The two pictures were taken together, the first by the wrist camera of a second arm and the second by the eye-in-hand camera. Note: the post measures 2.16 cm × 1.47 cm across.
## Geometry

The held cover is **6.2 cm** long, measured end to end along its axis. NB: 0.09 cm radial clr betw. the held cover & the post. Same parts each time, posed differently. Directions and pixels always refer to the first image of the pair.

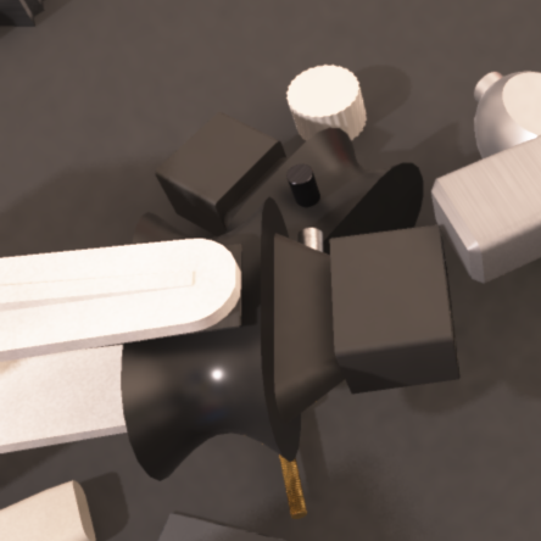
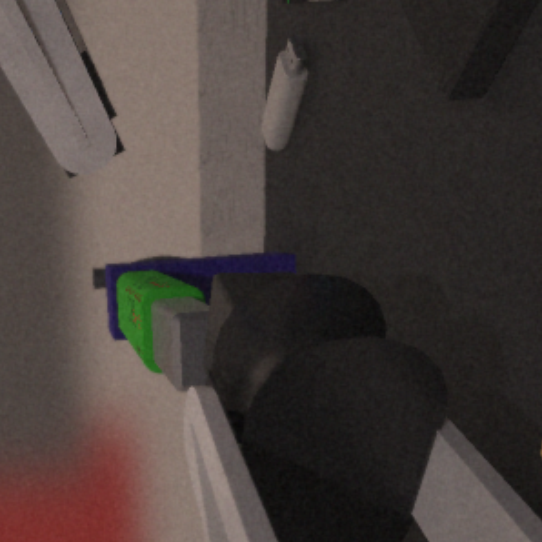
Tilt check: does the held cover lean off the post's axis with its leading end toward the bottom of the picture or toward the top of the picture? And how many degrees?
Down, 16.9°
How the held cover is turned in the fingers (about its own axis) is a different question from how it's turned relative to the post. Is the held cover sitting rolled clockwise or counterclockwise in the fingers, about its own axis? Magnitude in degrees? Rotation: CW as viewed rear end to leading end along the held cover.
0.0°
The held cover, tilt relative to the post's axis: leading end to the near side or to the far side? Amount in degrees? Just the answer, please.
Near side, 11.0°
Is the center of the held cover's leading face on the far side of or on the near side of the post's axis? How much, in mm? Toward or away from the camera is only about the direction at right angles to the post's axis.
Far side, 5.0 mm
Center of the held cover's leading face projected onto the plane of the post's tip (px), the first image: [472, 292]

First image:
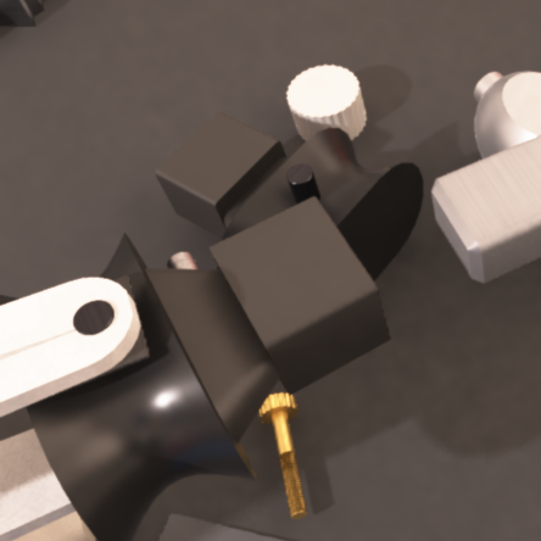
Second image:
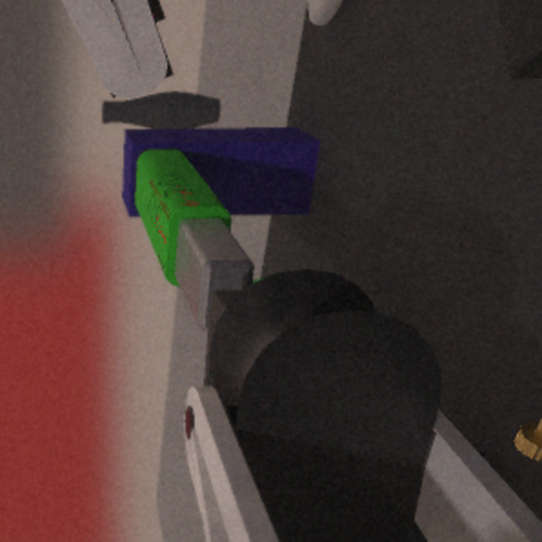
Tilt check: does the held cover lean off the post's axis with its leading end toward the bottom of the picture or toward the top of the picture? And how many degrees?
Up, 3.8°
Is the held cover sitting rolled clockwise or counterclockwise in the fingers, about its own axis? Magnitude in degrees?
Clockwise, 0.1°
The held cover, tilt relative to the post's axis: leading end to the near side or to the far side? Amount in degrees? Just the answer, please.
Far side, 3.7°
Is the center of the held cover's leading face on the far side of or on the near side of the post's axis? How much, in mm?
Far side, 2.5 mm
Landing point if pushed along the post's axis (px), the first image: [445, 227]

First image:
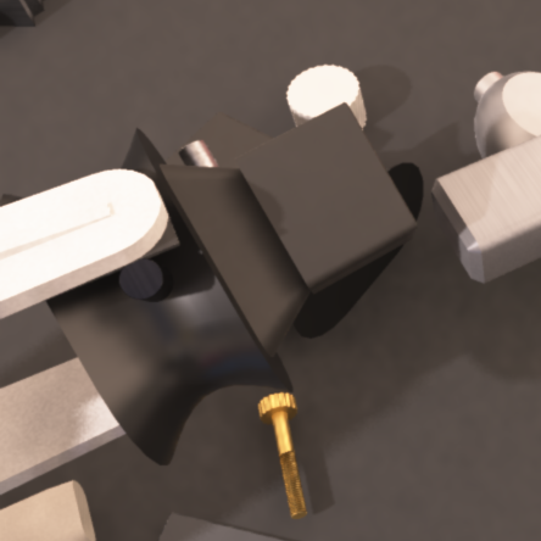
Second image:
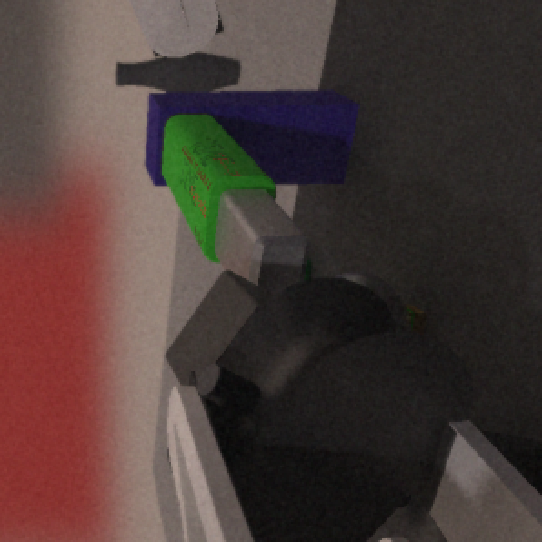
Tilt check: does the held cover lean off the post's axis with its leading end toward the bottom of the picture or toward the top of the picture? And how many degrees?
Up, 5.7°
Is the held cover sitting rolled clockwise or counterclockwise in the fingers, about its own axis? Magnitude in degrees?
Clockwise, 30.7°
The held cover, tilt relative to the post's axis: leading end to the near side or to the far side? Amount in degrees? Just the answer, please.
Near side, 2.4°
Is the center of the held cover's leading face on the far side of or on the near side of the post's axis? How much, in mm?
Near side, 5.5 mm
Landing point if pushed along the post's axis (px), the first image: [422, 155]

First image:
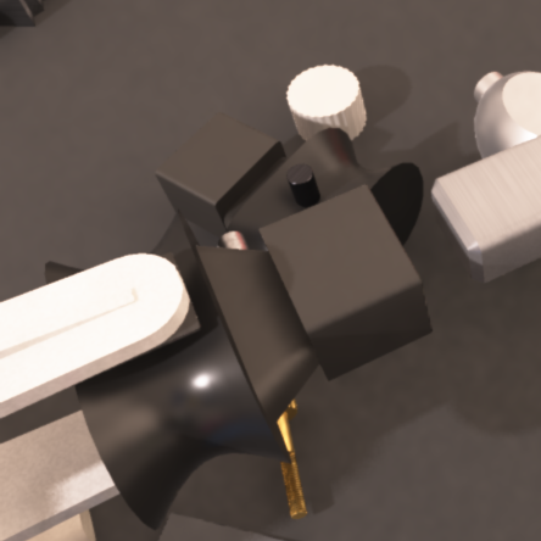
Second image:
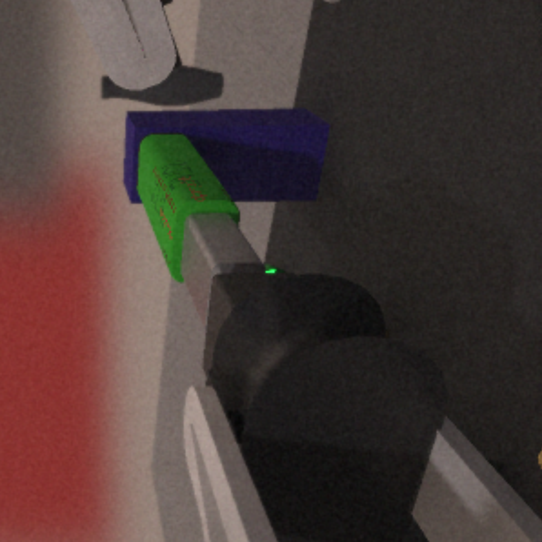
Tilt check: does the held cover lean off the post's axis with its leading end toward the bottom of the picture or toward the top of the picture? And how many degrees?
Up, 0.2°
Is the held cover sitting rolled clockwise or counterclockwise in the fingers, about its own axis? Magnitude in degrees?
0.0°
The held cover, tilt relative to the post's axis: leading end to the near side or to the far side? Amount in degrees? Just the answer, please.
0.0°
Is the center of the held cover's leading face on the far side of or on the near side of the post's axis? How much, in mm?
Near side, 0.1 mm
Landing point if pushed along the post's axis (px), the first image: [451, 235]

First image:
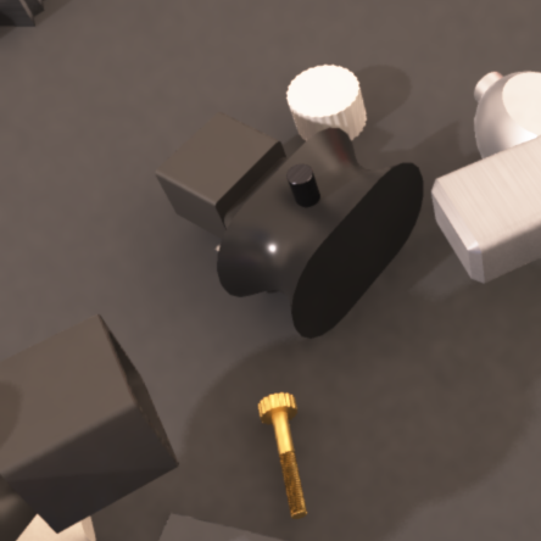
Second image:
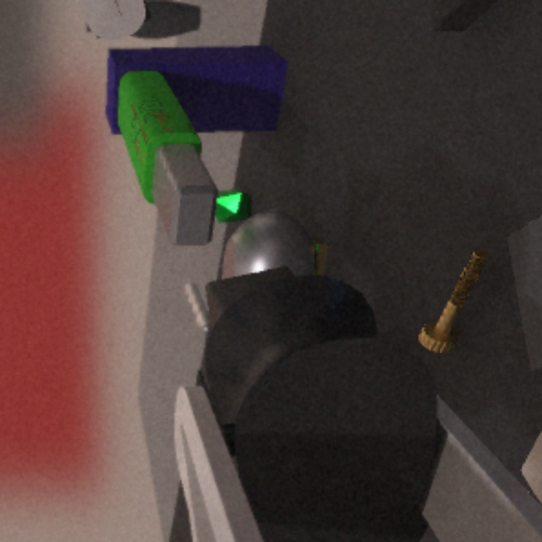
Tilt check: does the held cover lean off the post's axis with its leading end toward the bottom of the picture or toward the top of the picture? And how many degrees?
Up, 3.8°
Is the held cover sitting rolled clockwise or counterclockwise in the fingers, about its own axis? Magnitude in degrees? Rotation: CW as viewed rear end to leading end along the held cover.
Counterclockwise, 12.3°
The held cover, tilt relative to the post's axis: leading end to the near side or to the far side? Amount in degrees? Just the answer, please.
Far side, 3.9°
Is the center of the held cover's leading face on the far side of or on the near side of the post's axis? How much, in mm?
Near side, 0.4 mm
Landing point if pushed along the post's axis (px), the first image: [457, 246]

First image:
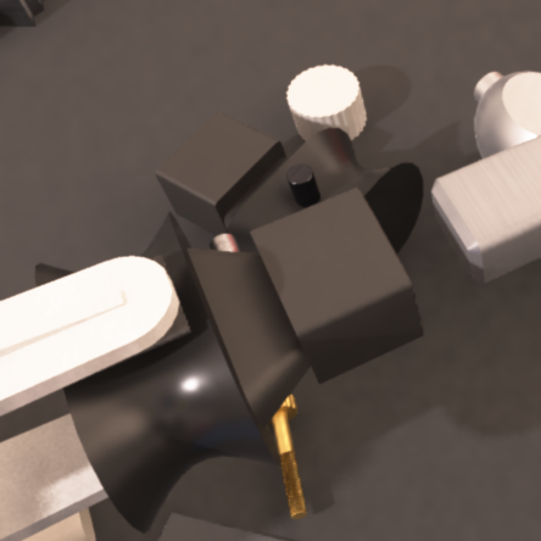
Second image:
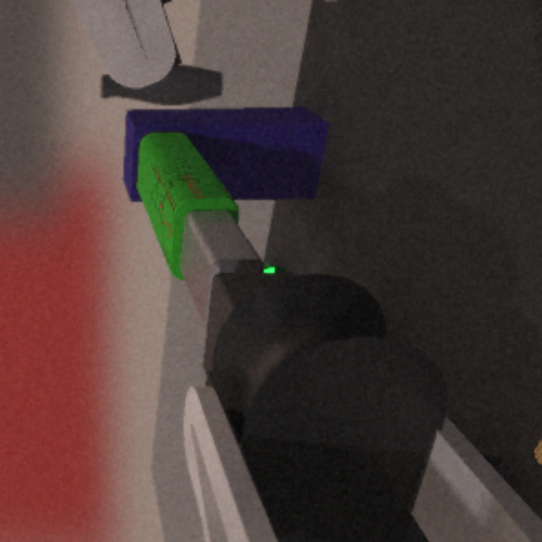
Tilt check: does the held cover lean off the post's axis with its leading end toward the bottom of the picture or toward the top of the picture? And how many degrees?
0.0°
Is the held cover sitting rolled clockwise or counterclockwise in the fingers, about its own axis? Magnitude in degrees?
0.0°
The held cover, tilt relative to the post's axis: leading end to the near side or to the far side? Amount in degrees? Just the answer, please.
0.0°
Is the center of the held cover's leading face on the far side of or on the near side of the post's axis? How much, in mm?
0.0 mm
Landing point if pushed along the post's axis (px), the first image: [451, 235]
